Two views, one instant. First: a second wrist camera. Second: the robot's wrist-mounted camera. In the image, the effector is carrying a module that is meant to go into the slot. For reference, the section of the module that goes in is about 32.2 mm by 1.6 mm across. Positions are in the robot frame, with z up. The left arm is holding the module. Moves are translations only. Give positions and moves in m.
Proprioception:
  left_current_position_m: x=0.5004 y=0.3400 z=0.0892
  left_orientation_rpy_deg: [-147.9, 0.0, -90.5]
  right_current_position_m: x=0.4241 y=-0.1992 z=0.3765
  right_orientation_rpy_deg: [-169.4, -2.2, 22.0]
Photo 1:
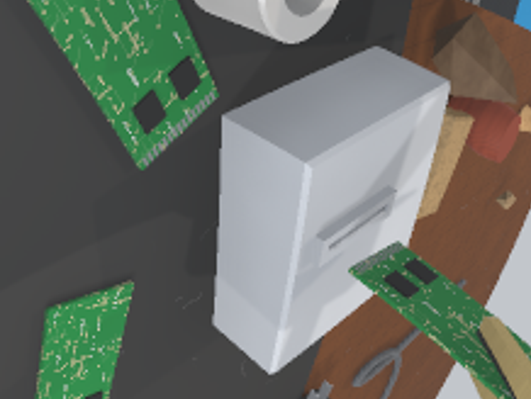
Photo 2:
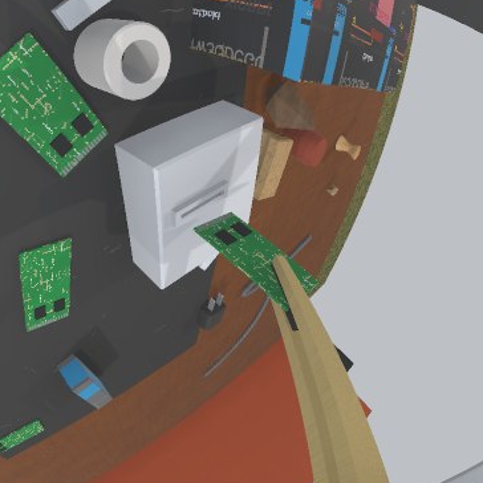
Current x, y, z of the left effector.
x=0.5004 y=0.3400 z=0.0892
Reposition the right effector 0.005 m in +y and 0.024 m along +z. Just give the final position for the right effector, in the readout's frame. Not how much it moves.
x=0.4241 y=-0.1942 z=0.4005
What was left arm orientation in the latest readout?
[-147.9, 0.0, -90.5]
